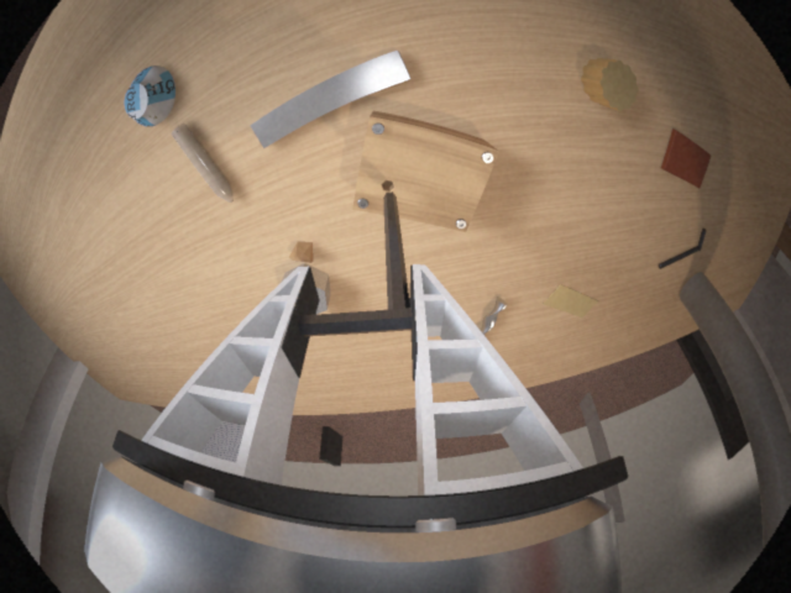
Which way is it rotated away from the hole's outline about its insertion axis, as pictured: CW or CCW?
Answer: CCW

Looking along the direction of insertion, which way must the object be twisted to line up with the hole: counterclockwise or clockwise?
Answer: clockwise

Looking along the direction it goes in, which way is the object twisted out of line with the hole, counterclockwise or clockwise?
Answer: It's twisted 16° counterclockwise out of line.

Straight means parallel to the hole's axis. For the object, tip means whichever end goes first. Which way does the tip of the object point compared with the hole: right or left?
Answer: Left

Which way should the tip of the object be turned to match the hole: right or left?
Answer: Right

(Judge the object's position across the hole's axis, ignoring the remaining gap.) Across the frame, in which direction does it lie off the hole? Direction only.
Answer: right
